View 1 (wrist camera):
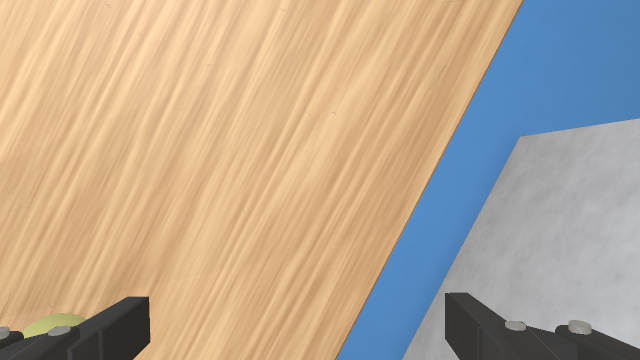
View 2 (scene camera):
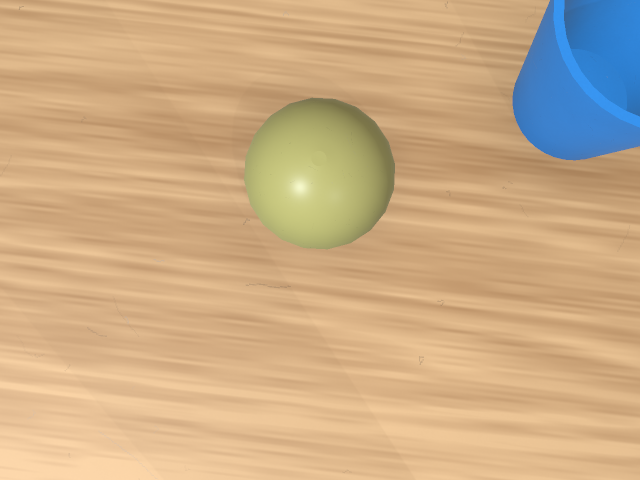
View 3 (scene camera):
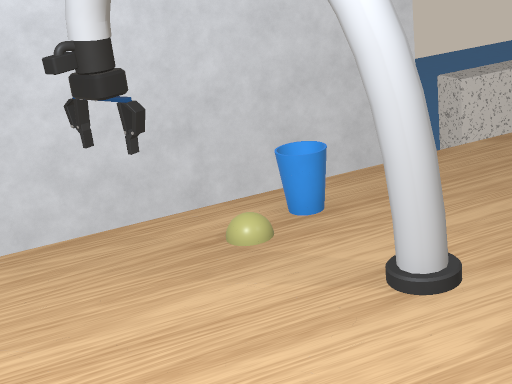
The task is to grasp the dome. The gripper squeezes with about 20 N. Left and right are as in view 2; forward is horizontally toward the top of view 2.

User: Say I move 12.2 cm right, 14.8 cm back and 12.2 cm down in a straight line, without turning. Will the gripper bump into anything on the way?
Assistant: No
